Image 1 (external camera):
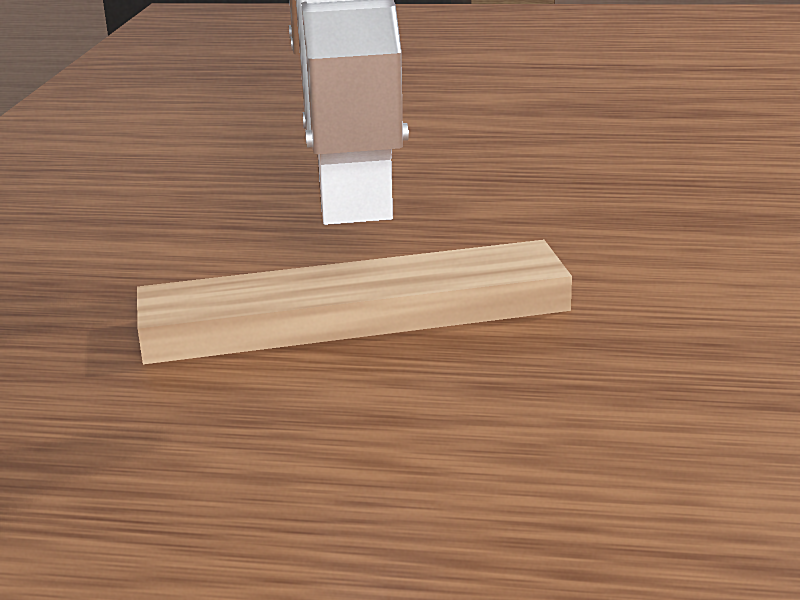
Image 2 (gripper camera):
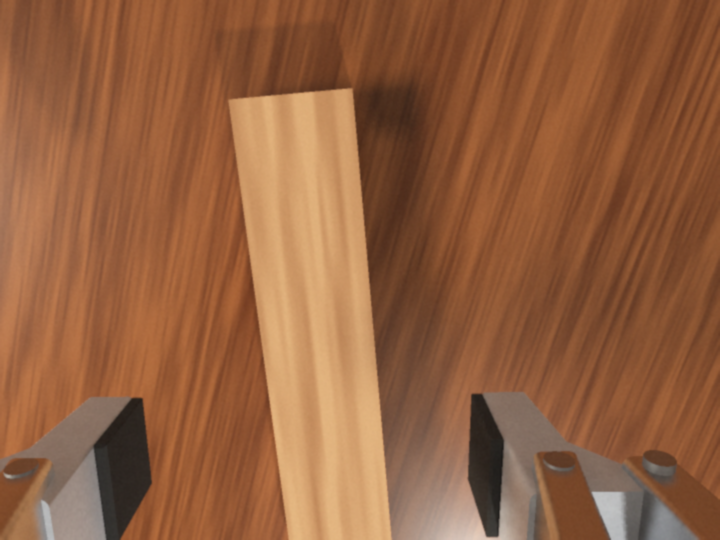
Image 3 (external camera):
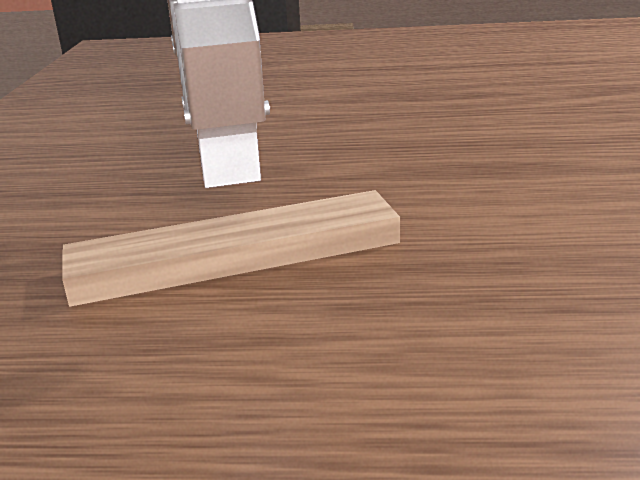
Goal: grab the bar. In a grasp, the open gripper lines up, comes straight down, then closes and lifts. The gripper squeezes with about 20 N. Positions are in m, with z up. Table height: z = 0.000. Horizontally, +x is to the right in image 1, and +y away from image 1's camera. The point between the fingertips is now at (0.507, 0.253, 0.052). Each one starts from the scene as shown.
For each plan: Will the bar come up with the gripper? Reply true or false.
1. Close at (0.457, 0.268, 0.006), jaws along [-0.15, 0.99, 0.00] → false
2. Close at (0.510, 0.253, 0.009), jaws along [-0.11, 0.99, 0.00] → true
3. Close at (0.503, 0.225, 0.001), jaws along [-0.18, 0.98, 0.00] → false
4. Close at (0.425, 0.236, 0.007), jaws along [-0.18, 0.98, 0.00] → false
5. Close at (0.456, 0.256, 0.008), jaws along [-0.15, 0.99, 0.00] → true
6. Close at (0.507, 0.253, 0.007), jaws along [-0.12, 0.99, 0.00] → true
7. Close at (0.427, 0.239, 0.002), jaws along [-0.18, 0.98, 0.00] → false
